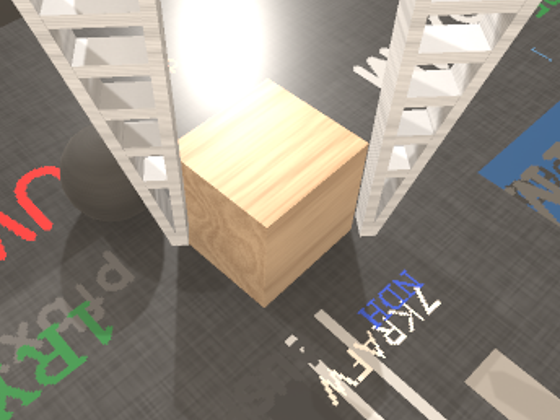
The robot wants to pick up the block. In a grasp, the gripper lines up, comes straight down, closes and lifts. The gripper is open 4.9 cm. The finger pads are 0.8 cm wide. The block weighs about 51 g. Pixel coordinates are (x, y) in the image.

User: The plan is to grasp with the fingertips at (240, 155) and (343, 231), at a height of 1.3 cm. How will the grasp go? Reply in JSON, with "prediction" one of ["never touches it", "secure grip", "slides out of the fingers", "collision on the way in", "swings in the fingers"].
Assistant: {"prediction": "secure grip"}
